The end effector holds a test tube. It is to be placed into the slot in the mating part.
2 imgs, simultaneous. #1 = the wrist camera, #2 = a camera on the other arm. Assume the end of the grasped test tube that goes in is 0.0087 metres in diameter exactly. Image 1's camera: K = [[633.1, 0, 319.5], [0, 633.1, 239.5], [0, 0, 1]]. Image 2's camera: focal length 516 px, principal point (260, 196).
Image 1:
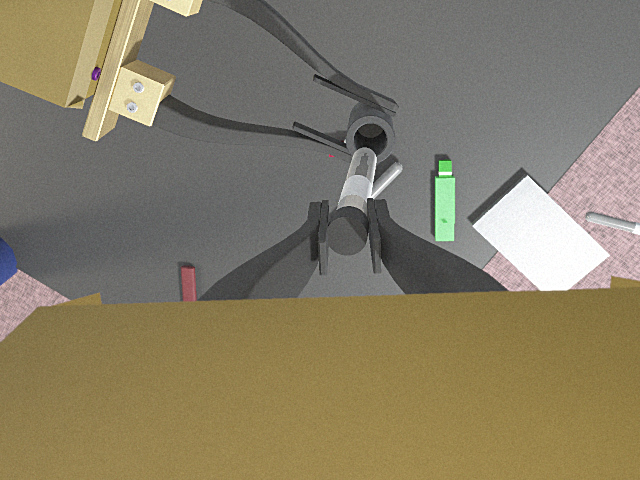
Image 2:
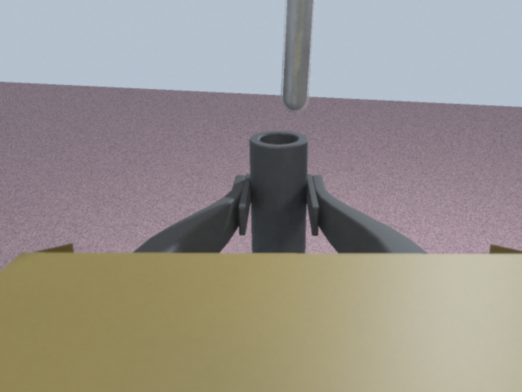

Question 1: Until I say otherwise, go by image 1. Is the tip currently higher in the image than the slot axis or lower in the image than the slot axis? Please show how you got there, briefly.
Tip at (365, 156), slot at (370, 140)
Gap along the axis ≈ 8.3 mm
Pushed straight in, it lands at (365, 151)
Its miss has a component of 11.8 px down in the image
Scale that way ≈ 2.64 px/mm
Offset = 11.8 / 2.64 = 4.5 mm
Final answer: lower

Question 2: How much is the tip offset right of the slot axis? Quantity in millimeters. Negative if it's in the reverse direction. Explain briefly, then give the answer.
Tip at (365, 156), slot at (370, 140)
Gap along the axis ≈ 8.3 mm
Pushed straight in, it lands at (365, 151)
Its miss has a component of 4.5 px left
Scale that way ≈ 2.68 px/mm
Offset = 4.5 / 2.68 = 1.7 mm
Final answer: -1.7

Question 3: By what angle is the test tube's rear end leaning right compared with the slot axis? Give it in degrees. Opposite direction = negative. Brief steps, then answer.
Tip at (365, 156)
50 mm back along its center line: (355, 199)
If it were straight, that would be at (363, 196)
The difference has a component of 8.2 px left
At about 3.45 px/mm, that's 8.2 / 3.45 = 2.4 mm
Its rear end leans asin(2.4 / 50) = 3° that way, so its tip points right
Final answer: -3

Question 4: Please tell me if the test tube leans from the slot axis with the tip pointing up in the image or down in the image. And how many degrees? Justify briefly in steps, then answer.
Tip at (365, 156)
50 mm back along its center line: (355, 199)
If it were straight, that would be at (363, 196)
The difference has a component of 4.2 px down in the image
At about 3.3 px/mm, that's 4.2 / 3.3 = 1.3 mm
Its rear end leans asin(1.3 / 50) = 1° that way, so its tip points up in the image
Final answer: up, 1°
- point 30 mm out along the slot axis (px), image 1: (369, 158)
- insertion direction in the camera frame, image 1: [0.08, -0.35, 0.93]
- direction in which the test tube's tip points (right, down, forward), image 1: [0.12, -0.37, 0.92]
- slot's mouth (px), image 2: (278, 138)
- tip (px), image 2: (293, 112)
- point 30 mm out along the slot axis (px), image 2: (278, 39)
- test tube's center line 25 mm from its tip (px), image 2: (298, 28)
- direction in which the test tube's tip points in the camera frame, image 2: [-0.03, 0.91, 0.42]
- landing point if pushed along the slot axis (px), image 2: (293, 137)
